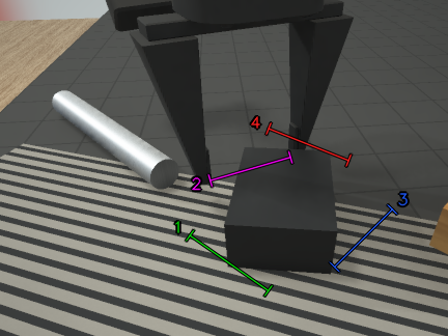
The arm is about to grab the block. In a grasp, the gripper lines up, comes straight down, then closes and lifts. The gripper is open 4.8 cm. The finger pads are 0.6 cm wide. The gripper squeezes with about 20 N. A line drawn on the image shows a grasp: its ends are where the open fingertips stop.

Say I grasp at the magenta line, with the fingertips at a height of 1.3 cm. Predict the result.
It slips out as the fingers close.
